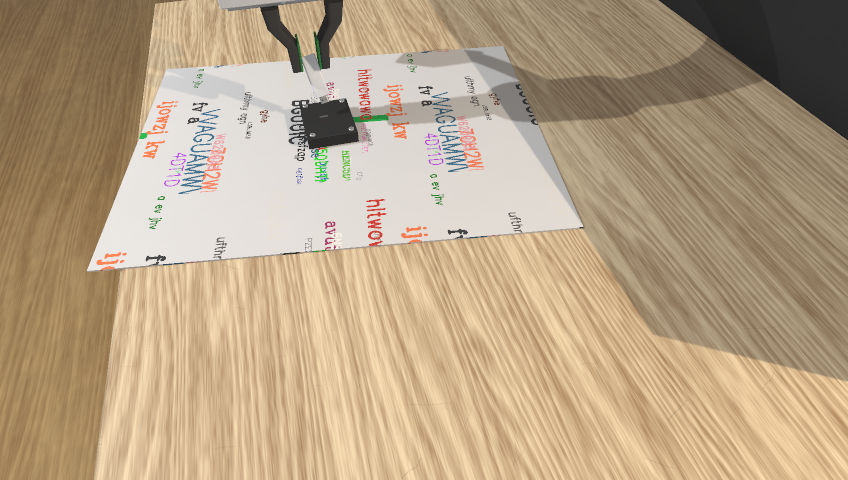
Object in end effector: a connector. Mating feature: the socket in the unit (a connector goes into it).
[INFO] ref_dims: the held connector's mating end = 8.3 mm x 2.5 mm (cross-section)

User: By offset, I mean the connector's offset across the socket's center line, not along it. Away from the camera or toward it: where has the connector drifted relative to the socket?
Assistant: Away from it

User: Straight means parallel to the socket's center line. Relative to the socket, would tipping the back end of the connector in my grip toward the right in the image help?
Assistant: Yes

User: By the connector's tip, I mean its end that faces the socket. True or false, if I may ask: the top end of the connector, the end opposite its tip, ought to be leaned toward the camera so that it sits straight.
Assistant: True

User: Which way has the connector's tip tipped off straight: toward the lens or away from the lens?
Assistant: Toward the lens, by 27°.

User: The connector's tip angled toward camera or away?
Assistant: toward

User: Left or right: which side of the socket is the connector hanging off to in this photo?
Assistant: right
